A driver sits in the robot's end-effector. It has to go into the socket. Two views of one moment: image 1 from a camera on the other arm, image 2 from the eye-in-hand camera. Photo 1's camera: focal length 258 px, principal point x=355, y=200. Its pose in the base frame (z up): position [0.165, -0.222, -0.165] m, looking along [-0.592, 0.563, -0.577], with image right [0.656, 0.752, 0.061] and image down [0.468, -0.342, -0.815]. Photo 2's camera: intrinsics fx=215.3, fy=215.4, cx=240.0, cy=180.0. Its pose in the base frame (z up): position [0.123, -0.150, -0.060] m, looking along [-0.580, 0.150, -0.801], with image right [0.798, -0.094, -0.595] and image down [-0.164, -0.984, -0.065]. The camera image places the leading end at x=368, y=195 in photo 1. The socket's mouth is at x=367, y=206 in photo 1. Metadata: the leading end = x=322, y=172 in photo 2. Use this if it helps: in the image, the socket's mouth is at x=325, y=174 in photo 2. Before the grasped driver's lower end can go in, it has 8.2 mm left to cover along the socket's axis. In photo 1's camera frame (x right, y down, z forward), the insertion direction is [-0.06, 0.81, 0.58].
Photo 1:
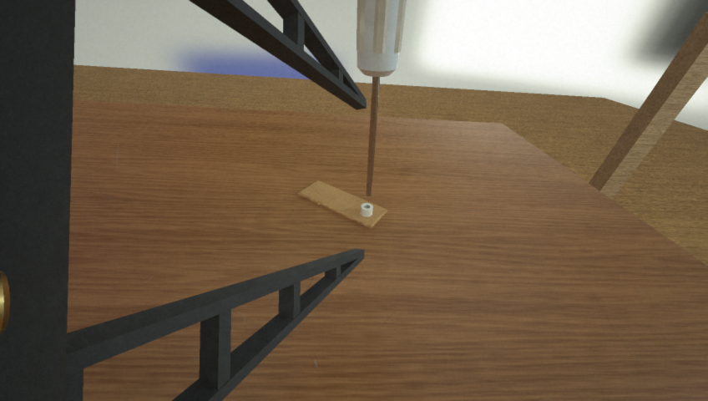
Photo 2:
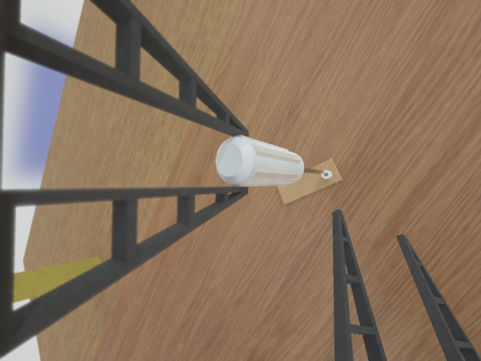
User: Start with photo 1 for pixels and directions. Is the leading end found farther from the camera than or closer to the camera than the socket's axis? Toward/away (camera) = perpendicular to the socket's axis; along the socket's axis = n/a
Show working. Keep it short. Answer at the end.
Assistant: Photo 1: leading end at x=368, y=195, socket at x=367, y=206
Photo 2: leading end at x=322, y=172, socket at x=325, y=174
Let g be the gap along the axis, d the offset away from photo 1's camera, and s the offset to the right in photo 1
s ≈ 0.3 mm
In photo 1 it looks 7.5 mm out along the axis: 0.8 g + 0.59 d = 7.5
In photo 2 it looks 3.6 mm out along the axis: 0.27 g + 0.91 d - 0.3 s = 3.6
Solving: g = 8.2 mm, d = 1.6 mm
So: farther
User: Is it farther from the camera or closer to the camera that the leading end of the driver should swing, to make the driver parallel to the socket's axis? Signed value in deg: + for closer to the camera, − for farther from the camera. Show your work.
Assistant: If it were straight, the driver would be seen about 56° from end-on
It's seen about 53° from end-on
Its tail end leans 56 - 53 = 3° closer to the camera, so its leading end points farther from the camera
So: 3
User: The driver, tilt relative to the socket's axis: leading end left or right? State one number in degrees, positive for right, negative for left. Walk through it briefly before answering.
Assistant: Leading end at x=368, y=195
50 mm back along its center line: x=373, y=119
If it were straight, that would be at x=377, y=118
The difference has a component of 3.3 px left
At about 1.87 px/mm, that's 3.3 / 1.87 = 1.8 mm
Its tail end leans asin(1.8 / 50) = 2° that way, so its leading end points right
So: 2
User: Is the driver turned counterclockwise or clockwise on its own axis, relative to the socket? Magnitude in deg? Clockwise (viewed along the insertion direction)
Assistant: Unclear from this view: probably between 20° clockwise and 37° counterclockwise. A closer look or another angle would help.
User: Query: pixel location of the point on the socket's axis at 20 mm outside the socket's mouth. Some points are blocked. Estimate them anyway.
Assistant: x=369, y=180
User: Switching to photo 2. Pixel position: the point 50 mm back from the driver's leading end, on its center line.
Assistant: x=303, y=169
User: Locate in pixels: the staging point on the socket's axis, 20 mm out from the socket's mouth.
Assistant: x=319, y=172
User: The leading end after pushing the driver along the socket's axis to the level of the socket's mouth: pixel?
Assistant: x=324, y=173
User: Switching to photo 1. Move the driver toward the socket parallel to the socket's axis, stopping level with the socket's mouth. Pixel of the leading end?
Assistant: x=367, y=205
